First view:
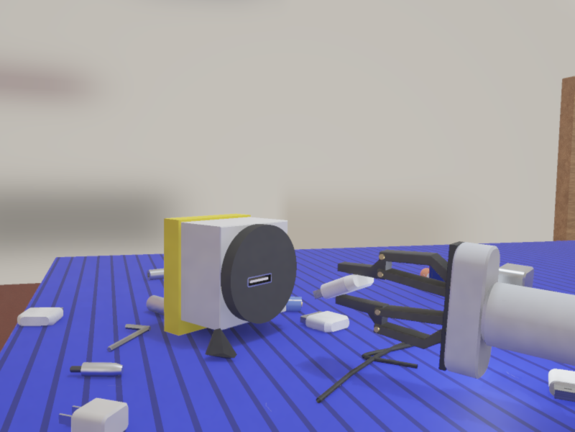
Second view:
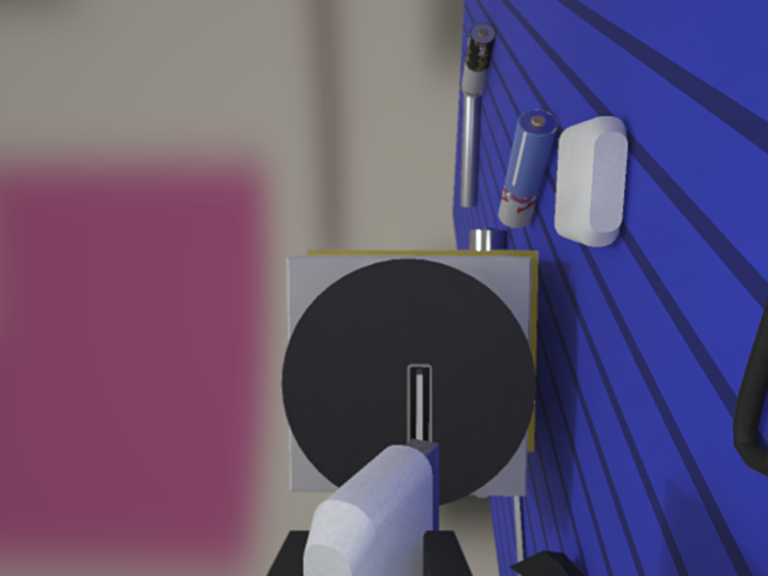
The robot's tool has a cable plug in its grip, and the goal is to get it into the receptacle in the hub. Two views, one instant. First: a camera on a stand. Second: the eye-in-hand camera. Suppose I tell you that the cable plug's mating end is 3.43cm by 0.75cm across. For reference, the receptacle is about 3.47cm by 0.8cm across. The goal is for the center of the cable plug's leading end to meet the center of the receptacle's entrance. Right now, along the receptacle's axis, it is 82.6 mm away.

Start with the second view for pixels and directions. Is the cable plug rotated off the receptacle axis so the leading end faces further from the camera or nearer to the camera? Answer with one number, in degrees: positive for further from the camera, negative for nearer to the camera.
-1
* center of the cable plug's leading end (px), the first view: (325, 292)
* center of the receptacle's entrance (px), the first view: (260, 280)
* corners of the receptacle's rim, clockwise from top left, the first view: (248, 278), (271, 274), (271, 281), (248, 286)
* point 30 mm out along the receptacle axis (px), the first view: (282, 284)
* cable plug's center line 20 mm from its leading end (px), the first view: (341, 286)
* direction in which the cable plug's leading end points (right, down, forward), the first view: [-0.68, 0.34, 0.64]
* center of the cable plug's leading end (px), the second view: (425, 504)
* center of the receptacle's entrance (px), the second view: (419, 408)
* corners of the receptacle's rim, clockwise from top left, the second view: (409, 366), (429, 366), (429, 450), (409, 450)
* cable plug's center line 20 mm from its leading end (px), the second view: (391, 546)
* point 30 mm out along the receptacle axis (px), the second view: (421, 434)
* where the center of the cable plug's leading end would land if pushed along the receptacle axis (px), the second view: (419, 408)
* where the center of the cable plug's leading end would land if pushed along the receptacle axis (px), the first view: (260, 280)
